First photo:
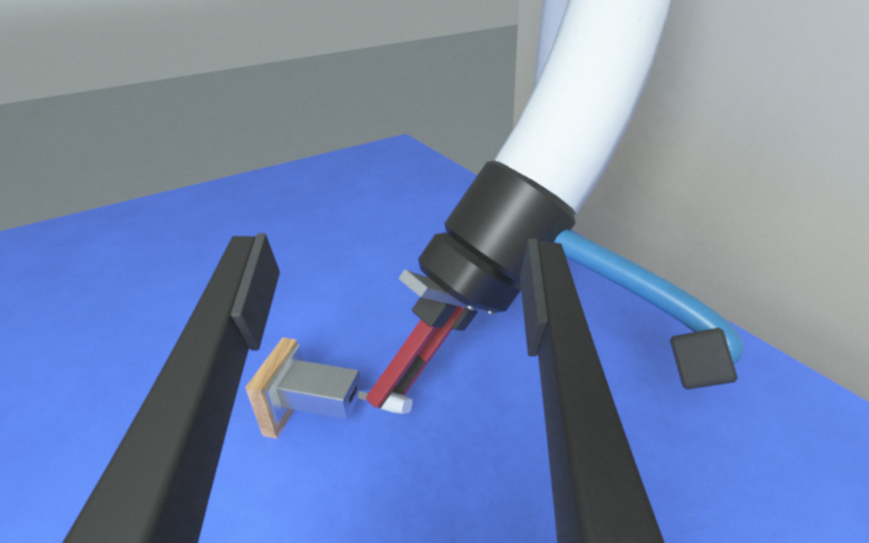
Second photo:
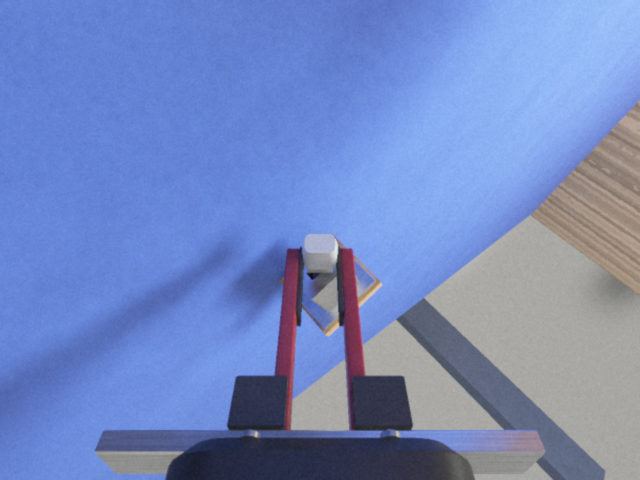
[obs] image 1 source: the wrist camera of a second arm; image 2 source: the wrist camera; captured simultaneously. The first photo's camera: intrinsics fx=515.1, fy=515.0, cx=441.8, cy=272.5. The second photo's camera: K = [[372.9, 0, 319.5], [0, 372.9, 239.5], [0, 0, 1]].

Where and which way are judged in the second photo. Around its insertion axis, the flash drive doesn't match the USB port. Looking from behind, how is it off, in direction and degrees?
Clockwise by 41°

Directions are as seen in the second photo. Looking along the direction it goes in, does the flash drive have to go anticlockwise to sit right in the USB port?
Yes

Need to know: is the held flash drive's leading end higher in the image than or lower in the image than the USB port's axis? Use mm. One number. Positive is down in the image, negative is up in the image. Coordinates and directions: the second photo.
1.9

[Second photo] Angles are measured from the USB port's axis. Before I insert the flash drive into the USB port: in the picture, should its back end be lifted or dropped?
Dropped

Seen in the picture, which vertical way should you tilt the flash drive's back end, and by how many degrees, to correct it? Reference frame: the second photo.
Down, 3°

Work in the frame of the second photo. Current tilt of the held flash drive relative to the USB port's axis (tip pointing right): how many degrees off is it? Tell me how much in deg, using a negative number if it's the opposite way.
-12

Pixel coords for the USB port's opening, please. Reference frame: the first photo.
(353, 394)

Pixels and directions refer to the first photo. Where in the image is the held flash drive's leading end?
(363, 393)

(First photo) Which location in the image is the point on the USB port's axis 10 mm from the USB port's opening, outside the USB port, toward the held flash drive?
(368, 397)

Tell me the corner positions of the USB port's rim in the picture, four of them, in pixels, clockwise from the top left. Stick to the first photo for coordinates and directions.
(356, 384), (357, 389), (349, 404), (348, 399)

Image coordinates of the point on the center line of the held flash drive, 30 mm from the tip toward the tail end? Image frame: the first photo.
(405, 405)

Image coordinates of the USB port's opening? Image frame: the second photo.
(318, 268)

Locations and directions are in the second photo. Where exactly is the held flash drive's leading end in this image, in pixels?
(319, 268)

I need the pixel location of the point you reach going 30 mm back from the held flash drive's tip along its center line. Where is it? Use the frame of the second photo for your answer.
(319, 244)

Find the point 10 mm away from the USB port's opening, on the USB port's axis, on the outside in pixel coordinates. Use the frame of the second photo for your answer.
(313, 263)

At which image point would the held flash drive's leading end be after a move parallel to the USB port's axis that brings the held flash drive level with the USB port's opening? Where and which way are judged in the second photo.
(323, 271)

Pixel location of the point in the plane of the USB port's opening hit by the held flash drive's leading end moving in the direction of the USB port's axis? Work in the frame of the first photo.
(352, 391)
